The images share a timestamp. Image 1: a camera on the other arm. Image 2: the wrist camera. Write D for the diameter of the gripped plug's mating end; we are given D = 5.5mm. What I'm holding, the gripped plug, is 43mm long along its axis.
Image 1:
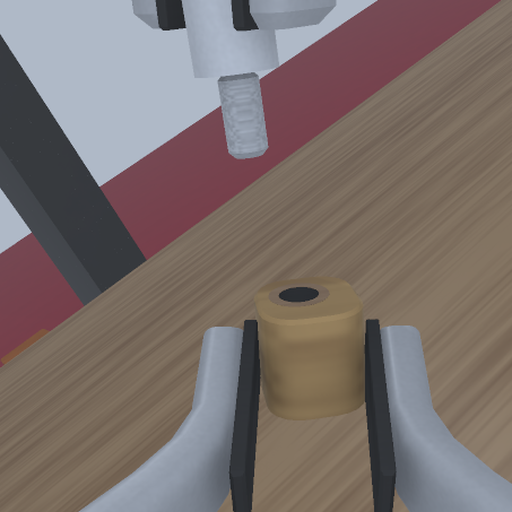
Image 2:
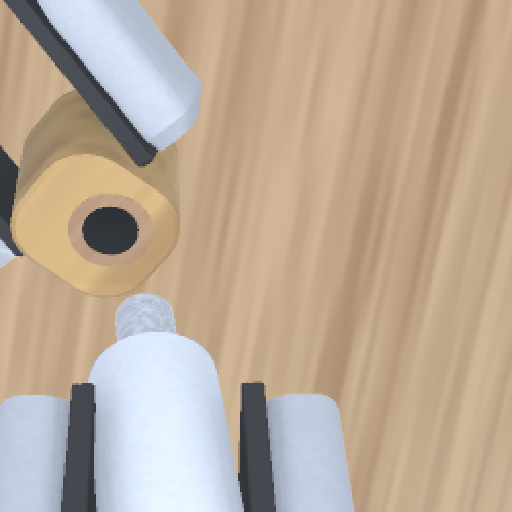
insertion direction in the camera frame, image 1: [0.06, 0.90, 0.43]
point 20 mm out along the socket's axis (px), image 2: (104,340)
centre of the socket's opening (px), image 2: (110,230)
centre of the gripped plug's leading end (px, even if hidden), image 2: (143,312)
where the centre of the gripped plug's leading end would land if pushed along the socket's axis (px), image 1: (261,298)
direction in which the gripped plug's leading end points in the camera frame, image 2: [-0.08, -0.60, 0.80]
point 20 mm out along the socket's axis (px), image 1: (290,161)
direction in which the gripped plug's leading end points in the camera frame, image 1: [0.12, 0.92, 0.38]
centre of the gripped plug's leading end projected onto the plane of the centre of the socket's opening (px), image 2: (145,196)
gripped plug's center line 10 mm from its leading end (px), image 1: (238,79)

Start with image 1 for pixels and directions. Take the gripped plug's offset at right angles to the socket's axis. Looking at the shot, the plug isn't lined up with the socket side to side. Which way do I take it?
Right

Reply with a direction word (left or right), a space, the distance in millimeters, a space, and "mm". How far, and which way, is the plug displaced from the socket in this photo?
left 6 mm

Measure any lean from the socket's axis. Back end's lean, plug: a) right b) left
b

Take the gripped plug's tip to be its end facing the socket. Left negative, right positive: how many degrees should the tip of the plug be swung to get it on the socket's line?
-3.5°
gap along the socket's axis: 21 mm
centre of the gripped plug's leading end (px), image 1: (249,155)

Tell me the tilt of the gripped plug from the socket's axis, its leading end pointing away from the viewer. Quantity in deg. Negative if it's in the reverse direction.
-3.4

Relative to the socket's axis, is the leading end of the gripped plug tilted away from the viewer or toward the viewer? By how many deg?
3.4° toward
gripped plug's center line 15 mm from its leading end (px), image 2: (156,413)
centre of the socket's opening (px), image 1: (298,294)
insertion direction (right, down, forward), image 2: [0.01, -0.60, 0.80]

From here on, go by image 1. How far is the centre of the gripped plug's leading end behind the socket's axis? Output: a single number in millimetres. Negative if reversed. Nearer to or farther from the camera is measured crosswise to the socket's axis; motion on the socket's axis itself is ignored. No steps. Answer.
0
